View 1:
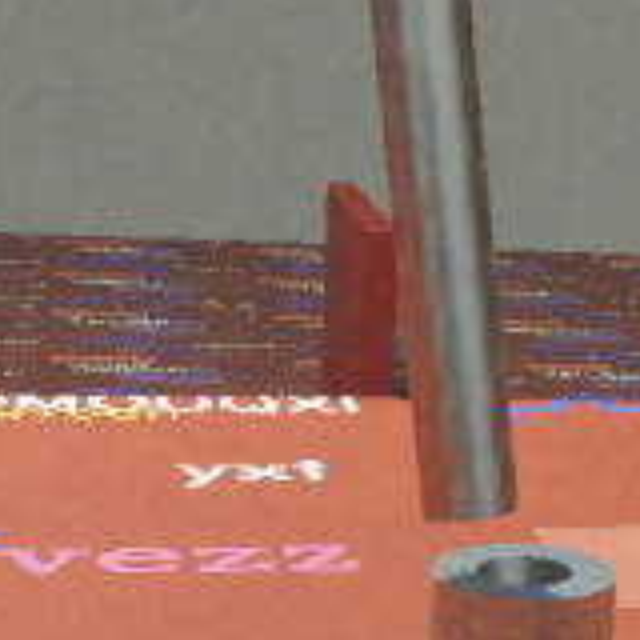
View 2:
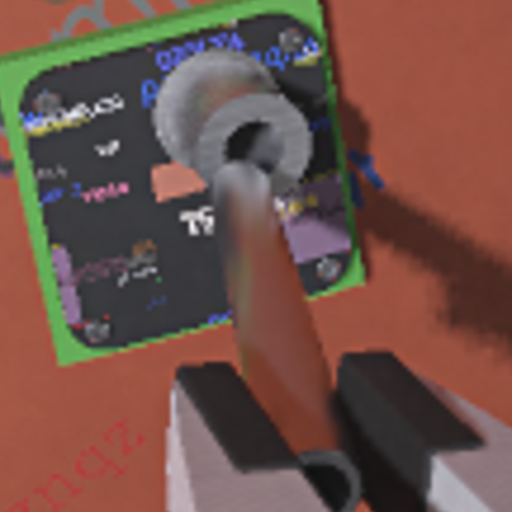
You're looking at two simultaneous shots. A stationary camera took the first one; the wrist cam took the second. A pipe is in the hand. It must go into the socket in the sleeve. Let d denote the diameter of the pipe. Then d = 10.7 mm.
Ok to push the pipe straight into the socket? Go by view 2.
Not yet. Tilt the pipe's back end 10 deg to the right, pivoting on its tip. Move the pipe 4.4 mm to the right and 5.0 mm toward the top of the picture. Then guide it straight in.
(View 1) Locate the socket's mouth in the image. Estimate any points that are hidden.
(525, 570)
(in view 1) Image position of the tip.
(470, 512)
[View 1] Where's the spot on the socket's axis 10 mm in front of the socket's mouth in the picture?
(530, 485)
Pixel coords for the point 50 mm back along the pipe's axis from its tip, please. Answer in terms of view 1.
(426, 58)
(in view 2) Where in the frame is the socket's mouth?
(254, 150)
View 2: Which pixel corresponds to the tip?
(238, 191)
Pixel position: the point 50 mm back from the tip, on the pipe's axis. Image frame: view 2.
(267, 303)
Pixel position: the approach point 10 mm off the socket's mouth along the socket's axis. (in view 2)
(269, 167)
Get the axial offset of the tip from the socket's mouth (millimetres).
7.1 mm
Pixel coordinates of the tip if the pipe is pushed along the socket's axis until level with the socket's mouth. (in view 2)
(228, 178)
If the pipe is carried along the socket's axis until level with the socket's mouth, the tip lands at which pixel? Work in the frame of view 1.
(467, 573)
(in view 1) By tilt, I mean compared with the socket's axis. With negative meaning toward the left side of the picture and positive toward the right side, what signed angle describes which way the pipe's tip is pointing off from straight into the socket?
+8°
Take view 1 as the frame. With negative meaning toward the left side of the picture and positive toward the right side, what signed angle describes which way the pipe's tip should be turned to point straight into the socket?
-8°
